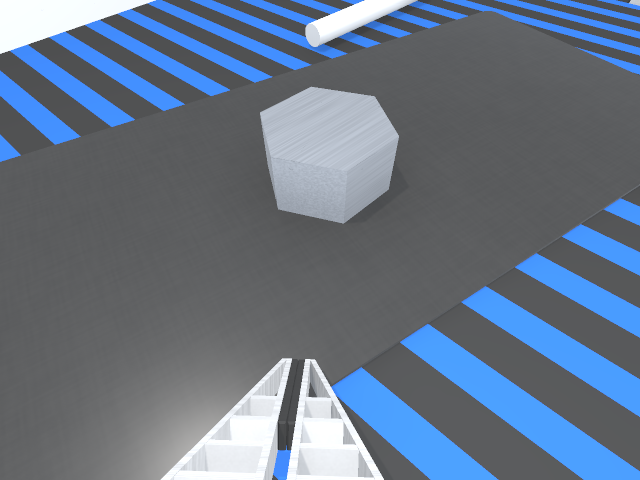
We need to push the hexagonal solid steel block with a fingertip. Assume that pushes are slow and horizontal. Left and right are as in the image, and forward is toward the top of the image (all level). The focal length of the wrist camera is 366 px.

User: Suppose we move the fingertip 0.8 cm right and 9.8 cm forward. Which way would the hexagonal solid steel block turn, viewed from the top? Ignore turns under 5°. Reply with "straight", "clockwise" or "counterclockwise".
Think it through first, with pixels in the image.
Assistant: The push goes from (298, 369) to (320, 182).
In the image, it goes mostly up.
The center of mass is at (326, 152). Projected to the push's height, it's at (326, 166).
The push's line passes through the center of mass.
Pushing up, through the center of mass, slides it with almost no turn.
Answer: straight
